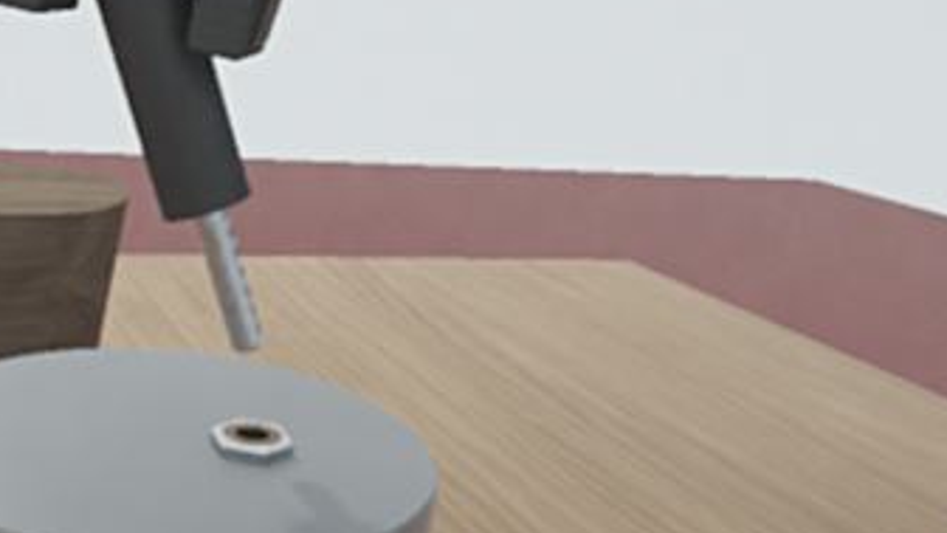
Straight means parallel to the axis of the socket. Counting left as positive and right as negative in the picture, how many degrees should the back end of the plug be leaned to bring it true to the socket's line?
-22°
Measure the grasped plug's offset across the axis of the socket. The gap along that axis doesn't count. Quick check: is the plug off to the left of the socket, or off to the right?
It's off to the left.
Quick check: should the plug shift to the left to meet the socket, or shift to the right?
It should shift to the right.
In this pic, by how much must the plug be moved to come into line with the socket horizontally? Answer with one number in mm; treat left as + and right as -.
-1.5 mm
